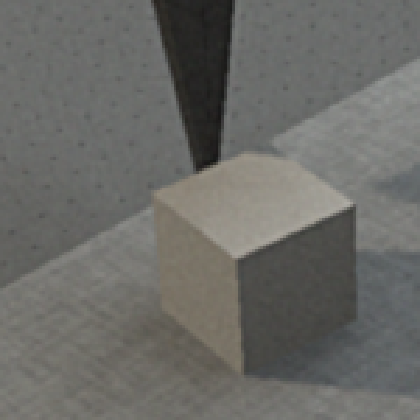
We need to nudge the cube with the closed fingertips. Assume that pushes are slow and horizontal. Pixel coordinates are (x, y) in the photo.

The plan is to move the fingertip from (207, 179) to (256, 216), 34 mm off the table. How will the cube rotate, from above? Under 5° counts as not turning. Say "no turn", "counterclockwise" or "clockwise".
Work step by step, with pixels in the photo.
In the photo, it goes mostly right.
The center of mass is at (255, 257). Projected to the push's height, it's at (255, 244).
The push's line passes above the center of mass.
Pushing right, above the center of mass, turns it clockwise.
Answer: clockwise
